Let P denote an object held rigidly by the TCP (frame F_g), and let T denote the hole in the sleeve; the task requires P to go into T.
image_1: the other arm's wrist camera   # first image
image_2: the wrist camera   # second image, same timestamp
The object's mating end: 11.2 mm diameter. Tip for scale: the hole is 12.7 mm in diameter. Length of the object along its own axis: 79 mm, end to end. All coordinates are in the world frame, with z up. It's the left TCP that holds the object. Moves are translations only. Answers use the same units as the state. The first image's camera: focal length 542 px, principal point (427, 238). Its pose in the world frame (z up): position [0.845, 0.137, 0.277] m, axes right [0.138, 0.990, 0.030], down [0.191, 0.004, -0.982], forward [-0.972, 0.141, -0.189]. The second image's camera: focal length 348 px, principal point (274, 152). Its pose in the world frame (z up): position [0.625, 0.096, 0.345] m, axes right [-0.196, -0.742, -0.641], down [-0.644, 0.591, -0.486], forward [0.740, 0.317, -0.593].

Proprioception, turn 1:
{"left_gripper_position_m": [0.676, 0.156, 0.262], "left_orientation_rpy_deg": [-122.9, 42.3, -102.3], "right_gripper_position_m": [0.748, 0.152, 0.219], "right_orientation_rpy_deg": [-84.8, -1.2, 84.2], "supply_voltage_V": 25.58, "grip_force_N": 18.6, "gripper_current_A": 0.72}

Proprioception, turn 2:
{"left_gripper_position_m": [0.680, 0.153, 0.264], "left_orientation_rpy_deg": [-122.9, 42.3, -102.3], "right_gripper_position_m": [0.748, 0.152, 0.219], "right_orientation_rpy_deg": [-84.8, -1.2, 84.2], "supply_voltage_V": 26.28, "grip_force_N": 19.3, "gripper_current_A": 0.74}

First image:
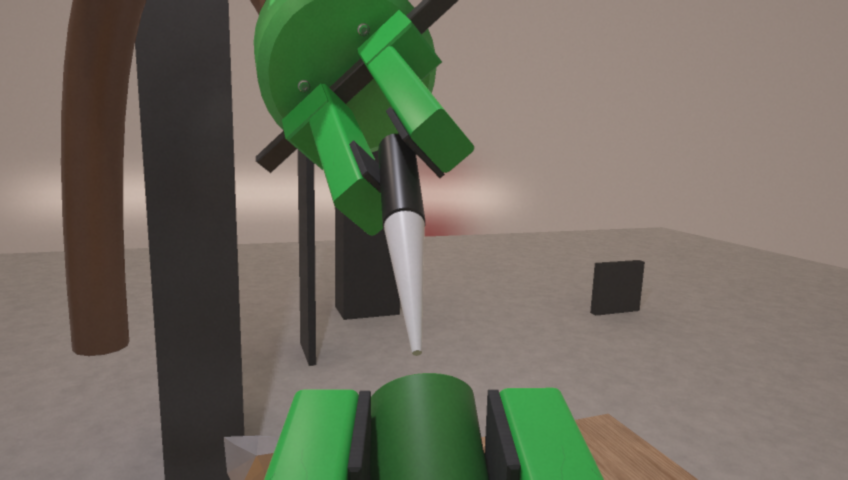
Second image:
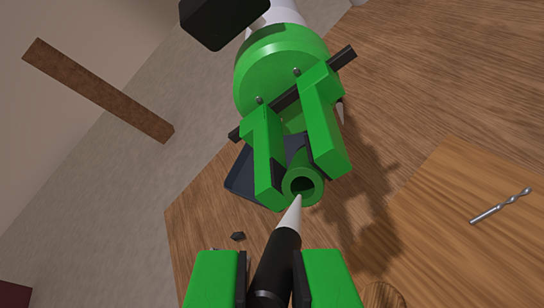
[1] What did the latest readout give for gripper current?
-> 0.74 A
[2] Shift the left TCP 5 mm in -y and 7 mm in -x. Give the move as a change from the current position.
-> [-0.007, -0.005, 0.000]
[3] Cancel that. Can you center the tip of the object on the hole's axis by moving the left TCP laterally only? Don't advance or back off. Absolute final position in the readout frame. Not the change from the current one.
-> [0.680, 0.153, 0.264]
